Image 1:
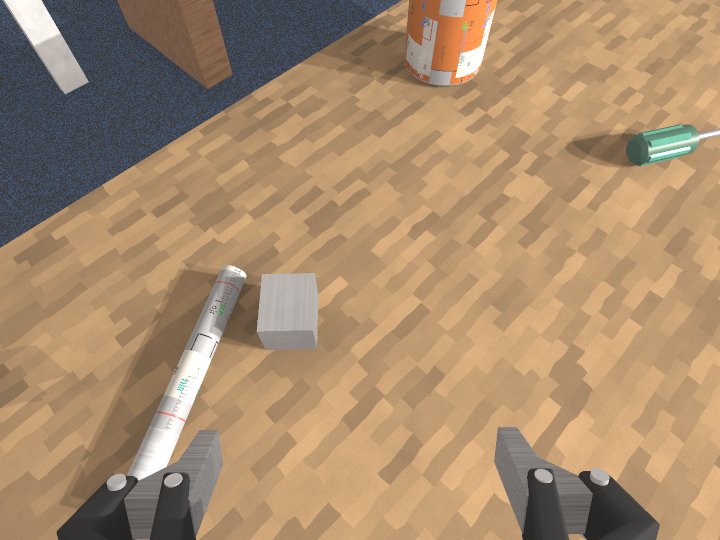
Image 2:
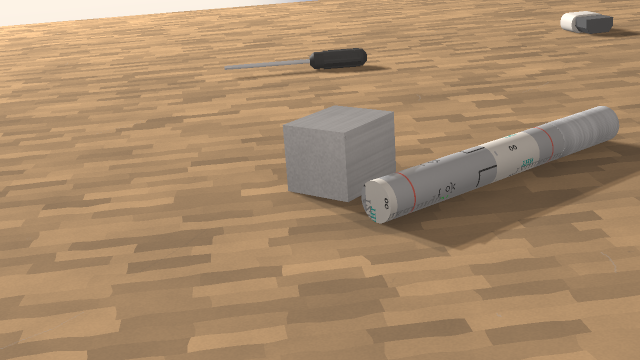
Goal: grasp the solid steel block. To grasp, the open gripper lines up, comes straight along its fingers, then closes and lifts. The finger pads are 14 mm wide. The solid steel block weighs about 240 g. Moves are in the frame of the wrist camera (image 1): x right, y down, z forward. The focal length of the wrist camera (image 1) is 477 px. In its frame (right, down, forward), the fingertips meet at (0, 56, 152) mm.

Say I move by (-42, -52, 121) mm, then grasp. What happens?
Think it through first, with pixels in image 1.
Open fingertips: (208, 278) and (362, 277)
Their height above the table: 29 mm
Way in: clear.
The fingers overlap it by 7 mm from their tips.
Width at the pads: 30 mm
Once gripped, the pads press on it head-on.
Weight: about 240 g
Center of mass: (289, 312)
The pads can hold that.
Answer: It's held firmly, and lifts cleanly.
